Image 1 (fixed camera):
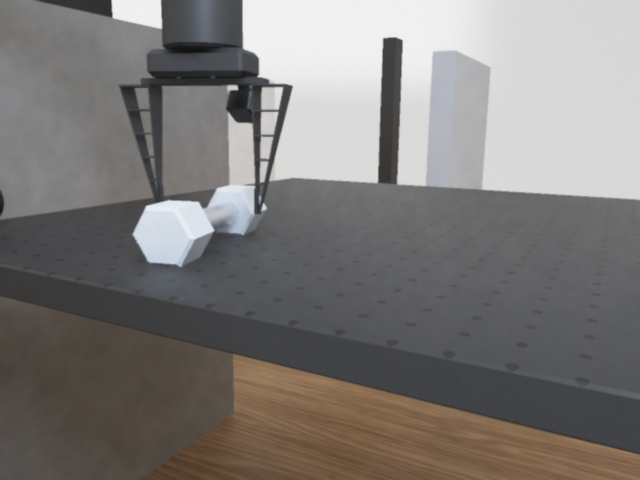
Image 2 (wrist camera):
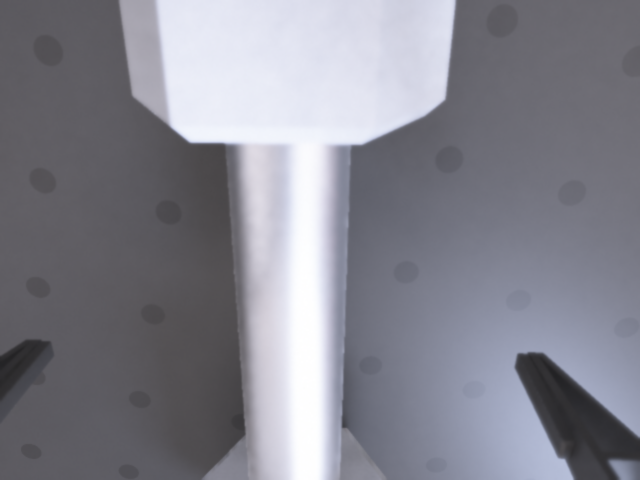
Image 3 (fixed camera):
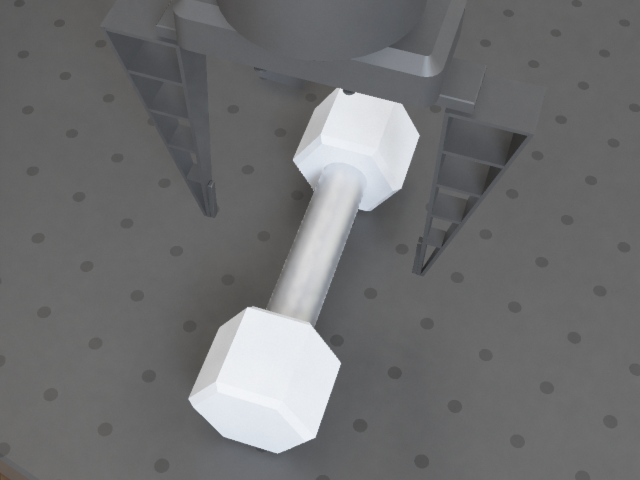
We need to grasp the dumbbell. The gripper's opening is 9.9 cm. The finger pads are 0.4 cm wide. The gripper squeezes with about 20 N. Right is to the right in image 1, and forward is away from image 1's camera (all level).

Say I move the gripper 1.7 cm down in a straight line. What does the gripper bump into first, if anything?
Nothing
